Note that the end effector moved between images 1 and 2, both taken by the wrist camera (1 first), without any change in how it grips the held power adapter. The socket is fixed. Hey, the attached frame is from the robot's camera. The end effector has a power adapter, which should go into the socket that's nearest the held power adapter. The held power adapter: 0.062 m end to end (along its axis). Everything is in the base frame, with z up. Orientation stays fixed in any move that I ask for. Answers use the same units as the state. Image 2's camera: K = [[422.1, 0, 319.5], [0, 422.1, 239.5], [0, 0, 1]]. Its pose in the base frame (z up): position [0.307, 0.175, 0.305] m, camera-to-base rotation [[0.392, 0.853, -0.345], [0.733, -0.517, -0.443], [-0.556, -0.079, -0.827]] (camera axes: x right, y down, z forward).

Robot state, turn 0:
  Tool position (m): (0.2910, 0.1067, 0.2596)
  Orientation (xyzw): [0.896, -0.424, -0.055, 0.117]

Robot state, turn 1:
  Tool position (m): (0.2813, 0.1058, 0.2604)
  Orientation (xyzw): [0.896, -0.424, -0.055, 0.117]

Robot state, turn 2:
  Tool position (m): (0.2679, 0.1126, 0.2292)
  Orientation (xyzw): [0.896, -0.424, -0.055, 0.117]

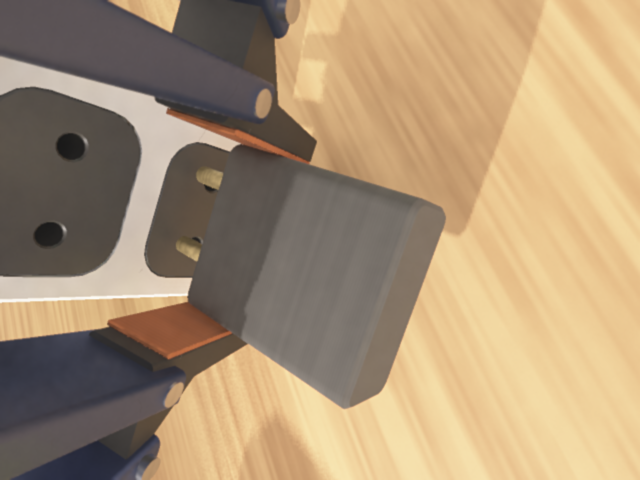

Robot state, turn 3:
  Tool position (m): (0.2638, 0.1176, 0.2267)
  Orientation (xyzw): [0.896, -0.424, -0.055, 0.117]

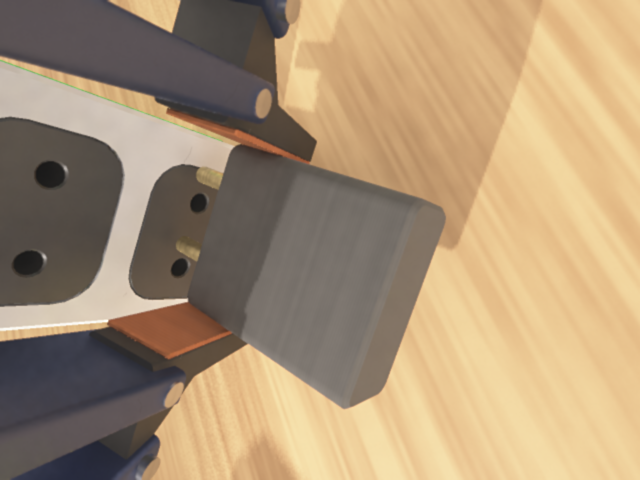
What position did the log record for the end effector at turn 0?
(0.2910, 0.1067, 0.2596)

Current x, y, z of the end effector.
(0.2638, 0.1176, 0.2267)
